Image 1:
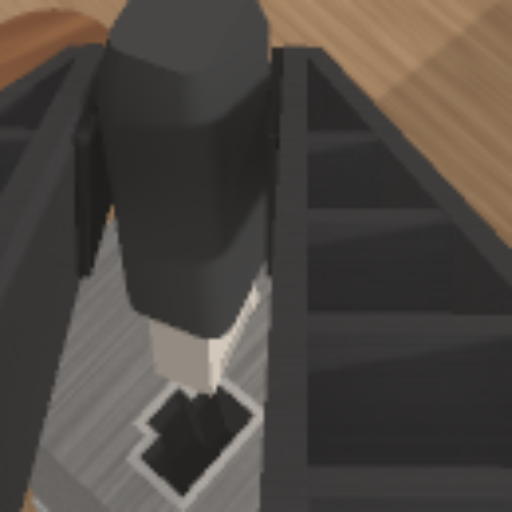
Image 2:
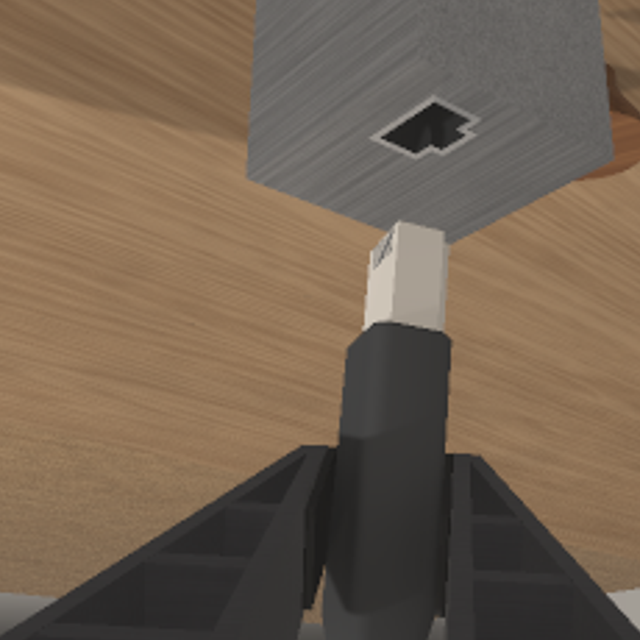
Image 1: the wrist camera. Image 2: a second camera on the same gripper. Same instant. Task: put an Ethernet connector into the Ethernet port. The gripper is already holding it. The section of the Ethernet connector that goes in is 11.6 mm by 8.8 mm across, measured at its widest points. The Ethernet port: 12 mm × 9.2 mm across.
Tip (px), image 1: (207, 338)
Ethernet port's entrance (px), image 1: (197, 436)
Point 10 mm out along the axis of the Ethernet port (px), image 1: (185, 400)
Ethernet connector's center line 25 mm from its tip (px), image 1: (197, 216)
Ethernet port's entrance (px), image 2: (424, 128)
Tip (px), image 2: (406, 240)
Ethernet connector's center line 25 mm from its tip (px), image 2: (393, 412)
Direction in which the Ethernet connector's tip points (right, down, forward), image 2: [0.05, -0.93, 0.37]
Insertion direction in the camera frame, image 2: [-0.03, -0.92, 0.40]
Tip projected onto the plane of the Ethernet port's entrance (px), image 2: (405, 145)
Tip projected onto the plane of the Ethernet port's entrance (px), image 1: (224, 396)
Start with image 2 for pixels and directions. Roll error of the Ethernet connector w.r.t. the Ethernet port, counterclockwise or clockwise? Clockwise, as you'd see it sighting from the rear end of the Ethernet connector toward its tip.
Counterclockwise
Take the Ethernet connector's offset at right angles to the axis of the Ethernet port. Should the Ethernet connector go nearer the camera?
Yes
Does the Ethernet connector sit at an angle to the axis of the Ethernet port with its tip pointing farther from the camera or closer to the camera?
Closer
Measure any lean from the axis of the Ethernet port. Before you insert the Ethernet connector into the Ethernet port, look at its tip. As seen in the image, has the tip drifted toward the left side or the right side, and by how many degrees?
The right side, 5 degrees
